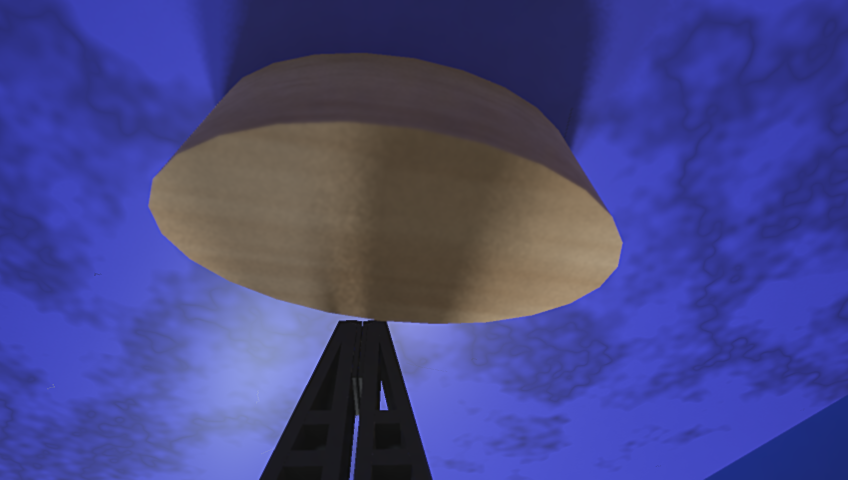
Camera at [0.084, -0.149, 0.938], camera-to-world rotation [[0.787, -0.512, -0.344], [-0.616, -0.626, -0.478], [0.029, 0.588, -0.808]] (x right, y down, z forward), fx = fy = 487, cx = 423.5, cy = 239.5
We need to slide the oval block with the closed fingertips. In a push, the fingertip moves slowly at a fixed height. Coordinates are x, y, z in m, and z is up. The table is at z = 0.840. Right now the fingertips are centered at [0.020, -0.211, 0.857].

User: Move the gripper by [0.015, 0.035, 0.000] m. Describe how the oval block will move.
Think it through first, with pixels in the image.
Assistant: The push goes from [364, 340] to [302, 210].
In the image, it goes mostly up.
The center of mass is at [398, 185].
The push's line passes left of the center of mass.
Pushing up, left of the center of mass, turns it clockwise.
Answer: It slides, and turns clockwise by about 25° (seen from above).

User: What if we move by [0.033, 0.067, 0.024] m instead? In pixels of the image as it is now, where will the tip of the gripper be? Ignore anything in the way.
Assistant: [163, 55]

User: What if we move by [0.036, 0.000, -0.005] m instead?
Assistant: [486, 251]

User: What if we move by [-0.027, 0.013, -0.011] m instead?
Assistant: [258, 328]
